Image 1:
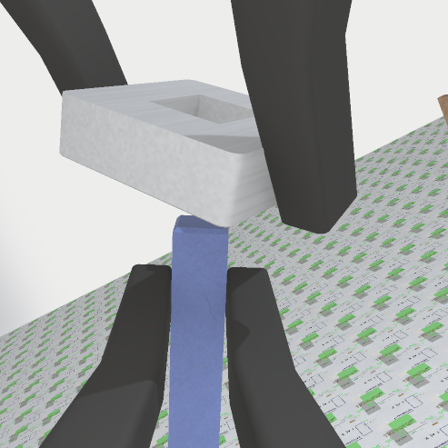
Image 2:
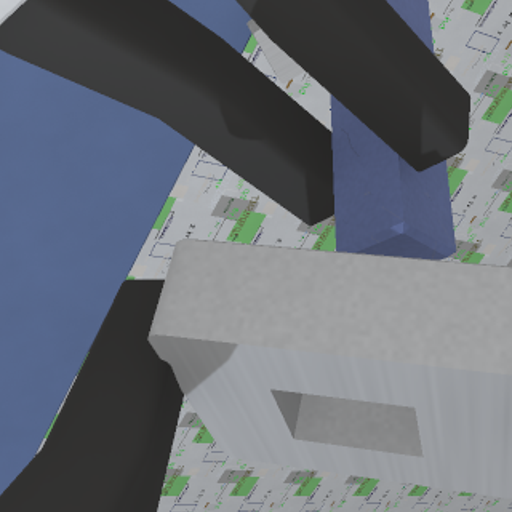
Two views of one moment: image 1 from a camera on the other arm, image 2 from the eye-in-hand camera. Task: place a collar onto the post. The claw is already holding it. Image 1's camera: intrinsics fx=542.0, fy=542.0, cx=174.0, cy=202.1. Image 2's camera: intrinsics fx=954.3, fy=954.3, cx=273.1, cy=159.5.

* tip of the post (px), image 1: (201, 221)
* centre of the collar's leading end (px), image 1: (199, 167)
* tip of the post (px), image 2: (396, 257)
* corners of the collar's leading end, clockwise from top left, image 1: (54, 153), (183, 127), (333, 179), (225, 230)
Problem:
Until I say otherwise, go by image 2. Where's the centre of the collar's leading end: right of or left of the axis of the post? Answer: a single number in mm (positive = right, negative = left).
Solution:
-4.6
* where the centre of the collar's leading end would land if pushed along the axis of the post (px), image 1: (197, 232)
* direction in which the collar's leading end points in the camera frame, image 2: [0.20, -0.81, 0.55]
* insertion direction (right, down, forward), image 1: [-0.02, 0.97, 0.24]
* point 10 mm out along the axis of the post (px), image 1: (203, 175)
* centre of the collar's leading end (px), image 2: (364, 331)
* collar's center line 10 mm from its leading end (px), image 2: (351, 411)
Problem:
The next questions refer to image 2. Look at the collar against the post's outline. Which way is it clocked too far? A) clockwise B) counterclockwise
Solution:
A
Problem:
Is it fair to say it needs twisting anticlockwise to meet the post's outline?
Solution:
Yes
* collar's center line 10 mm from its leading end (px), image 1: (207, 116)
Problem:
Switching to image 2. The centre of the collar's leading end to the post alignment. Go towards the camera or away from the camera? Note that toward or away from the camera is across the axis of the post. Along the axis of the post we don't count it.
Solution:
away
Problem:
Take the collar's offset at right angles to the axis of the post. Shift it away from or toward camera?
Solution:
Away
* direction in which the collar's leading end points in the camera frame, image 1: [-0.13, 0.91, 0.39]
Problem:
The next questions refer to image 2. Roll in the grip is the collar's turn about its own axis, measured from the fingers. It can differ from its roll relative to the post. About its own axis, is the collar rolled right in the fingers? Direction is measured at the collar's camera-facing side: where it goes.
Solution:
no
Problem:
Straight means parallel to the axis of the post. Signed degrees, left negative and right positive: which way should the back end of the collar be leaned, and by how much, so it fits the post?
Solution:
+11°
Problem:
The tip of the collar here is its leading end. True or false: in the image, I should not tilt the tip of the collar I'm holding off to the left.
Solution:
False
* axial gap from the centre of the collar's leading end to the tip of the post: 13.2 mm
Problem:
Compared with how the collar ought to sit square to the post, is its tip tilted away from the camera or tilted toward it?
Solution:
Away from the camera
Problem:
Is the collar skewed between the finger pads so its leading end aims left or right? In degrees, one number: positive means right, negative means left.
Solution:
9
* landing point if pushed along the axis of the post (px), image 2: (359, 234)
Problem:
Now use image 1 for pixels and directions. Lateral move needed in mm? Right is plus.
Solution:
0.8 mm
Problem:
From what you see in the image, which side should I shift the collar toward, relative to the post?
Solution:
The right
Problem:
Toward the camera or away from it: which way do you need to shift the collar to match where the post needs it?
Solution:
Away
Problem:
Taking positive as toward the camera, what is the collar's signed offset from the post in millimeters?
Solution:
+8.3 mm
